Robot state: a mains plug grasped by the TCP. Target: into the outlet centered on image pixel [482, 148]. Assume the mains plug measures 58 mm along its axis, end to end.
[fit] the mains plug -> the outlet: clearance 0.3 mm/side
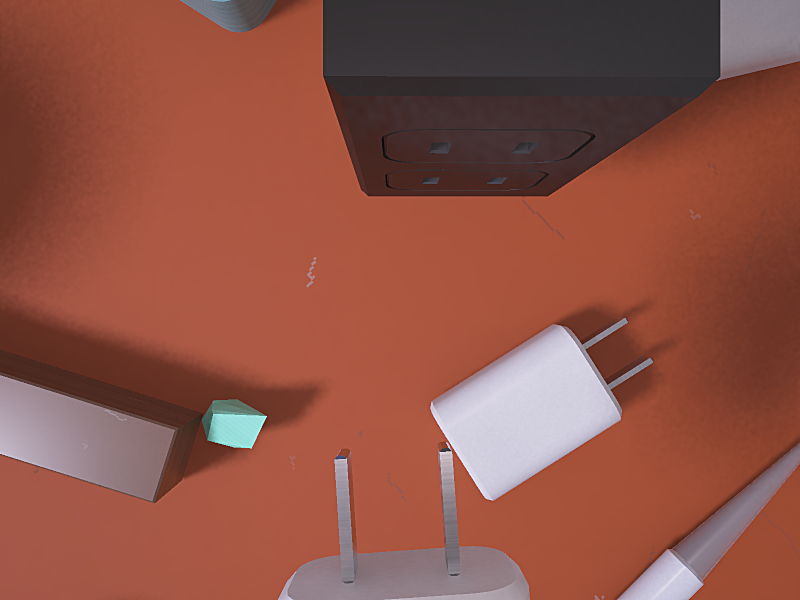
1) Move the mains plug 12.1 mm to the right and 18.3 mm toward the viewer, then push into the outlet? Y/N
No. That move goes the wrong way. Tilt the mains plug's tail end 4 deg to the left and 3 deg away from the viewer, pivoting on its tip. Move the mains plug 12.1 mm to the right and 18.3 mm away from the viewer. Then slide it straight in.
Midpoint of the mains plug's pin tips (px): (393, 448)
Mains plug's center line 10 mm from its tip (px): (398, 529)
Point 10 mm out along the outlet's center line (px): (482, 214)
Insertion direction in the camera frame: [0.00, -1.00, 0.00]
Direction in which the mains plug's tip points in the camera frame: [-0.07, -1.00, 0.06]
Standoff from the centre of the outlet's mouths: 41.2 mm
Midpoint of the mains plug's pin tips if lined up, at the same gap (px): (482, 423)
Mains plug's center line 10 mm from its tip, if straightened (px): (393, 528)
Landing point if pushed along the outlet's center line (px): (393, 118)
